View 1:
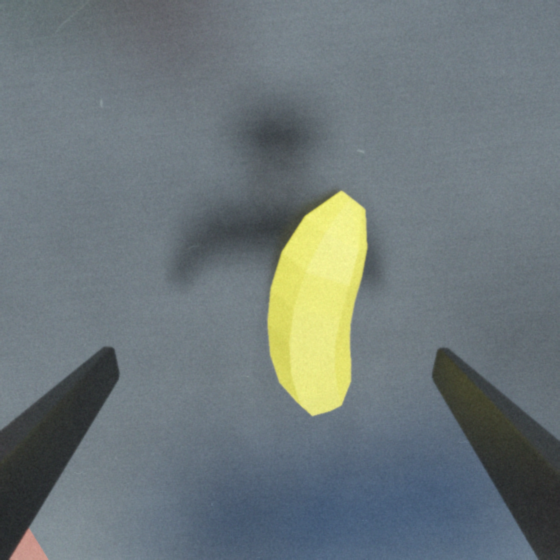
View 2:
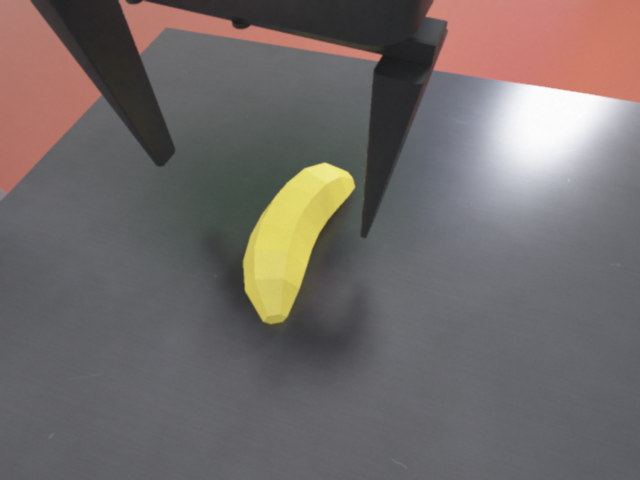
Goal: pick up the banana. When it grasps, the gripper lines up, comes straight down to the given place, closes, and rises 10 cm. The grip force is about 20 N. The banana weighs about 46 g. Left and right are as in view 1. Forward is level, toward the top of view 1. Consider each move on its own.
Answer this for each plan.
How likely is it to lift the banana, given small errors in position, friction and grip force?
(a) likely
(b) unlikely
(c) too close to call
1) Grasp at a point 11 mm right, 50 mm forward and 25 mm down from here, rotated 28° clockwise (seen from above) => b
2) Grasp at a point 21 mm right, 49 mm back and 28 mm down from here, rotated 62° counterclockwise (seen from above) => b
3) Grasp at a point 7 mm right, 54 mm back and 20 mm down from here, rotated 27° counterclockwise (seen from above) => b
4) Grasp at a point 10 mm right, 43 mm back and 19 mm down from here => b
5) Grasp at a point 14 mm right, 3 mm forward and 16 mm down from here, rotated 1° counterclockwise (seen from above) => c
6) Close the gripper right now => b
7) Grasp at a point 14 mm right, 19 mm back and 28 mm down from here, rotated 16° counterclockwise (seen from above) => a
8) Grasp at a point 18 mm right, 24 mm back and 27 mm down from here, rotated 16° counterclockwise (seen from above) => a
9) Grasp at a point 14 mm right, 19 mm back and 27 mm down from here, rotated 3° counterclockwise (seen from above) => a
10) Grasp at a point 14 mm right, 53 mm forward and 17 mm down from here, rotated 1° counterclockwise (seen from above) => b
